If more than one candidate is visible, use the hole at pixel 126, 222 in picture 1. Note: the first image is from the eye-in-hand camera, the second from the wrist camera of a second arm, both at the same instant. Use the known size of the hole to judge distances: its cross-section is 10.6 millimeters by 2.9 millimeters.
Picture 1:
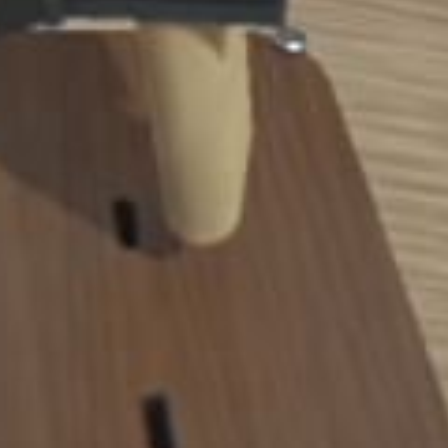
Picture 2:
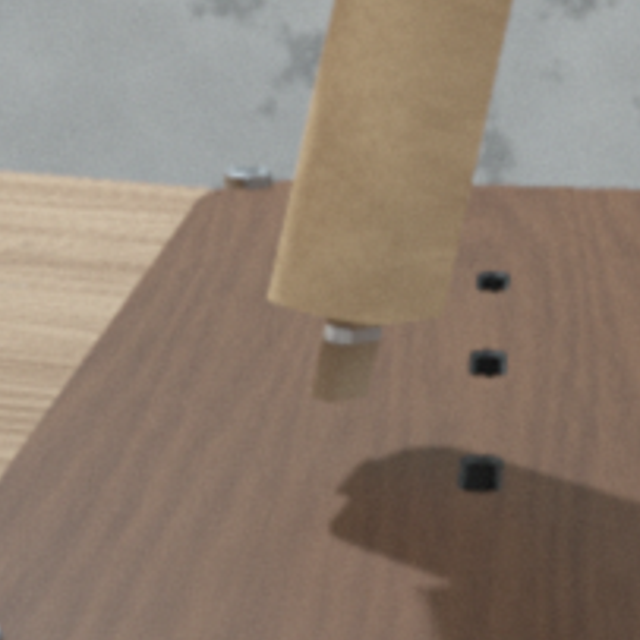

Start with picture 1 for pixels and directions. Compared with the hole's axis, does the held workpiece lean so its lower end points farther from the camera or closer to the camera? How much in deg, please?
Farther, 10°

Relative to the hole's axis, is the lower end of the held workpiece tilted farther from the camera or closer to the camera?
Farther

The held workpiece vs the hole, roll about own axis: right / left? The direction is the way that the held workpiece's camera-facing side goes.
Left

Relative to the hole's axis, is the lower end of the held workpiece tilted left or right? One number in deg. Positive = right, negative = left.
9

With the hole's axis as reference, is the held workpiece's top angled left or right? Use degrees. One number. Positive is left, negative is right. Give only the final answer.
9
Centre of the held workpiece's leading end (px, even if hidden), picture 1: (214, 203)
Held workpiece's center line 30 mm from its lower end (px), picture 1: (199, 68)
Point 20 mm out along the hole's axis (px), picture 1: (134, 124)
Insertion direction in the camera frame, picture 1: [-0.12, 0.76, 0.64]
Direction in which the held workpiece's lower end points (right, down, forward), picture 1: [0.04, 0.65, 0.76]
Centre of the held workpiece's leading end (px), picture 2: (338, 396)
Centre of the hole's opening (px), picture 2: (480, 472)
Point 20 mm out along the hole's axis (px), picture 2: (486, 252)
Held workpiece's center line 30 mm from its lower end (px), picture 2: (412, 66)
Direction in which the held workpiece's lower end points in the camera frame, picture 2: [-0.22, 0.97, 0.03]
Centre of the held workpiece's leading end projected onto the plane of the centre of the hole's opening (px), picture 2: (338, 461)
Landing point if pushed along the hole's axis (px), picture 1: (210, 231)
